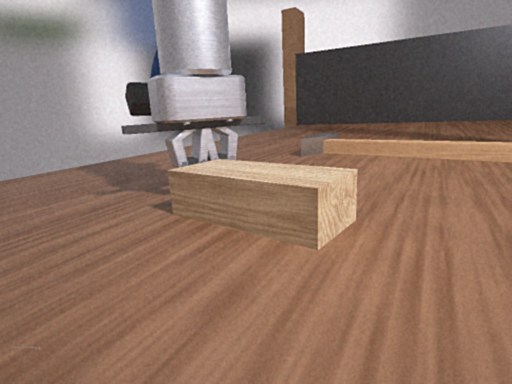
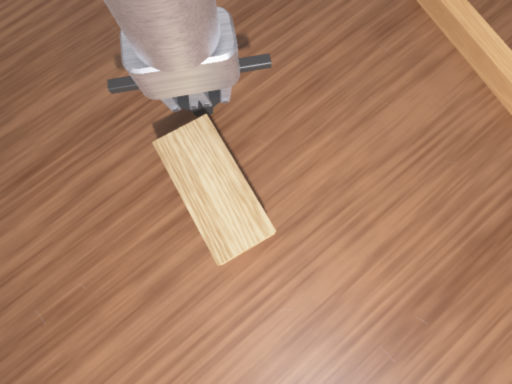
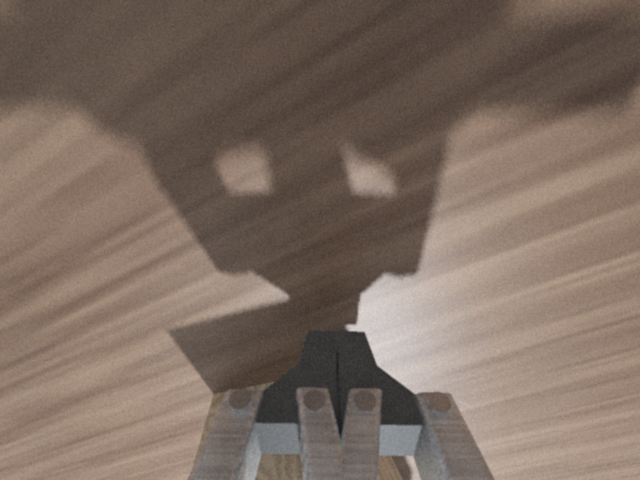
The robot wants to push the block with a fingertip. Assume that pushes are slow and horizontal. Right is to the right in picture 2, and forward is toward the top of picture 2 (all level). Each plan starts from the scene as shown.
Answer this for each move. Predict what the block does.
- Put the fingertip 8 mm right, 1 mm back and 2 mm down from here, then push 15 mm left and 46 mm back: It slides, and turns counterclockwise by about 15° (seen from above).
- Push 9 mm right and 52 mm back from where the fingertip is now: It slides along with almost no turn.
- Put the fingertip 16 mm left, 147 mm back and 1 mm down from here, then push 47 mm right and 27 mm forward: It slides, and turns counterclockwise by about 30° (seen from above).
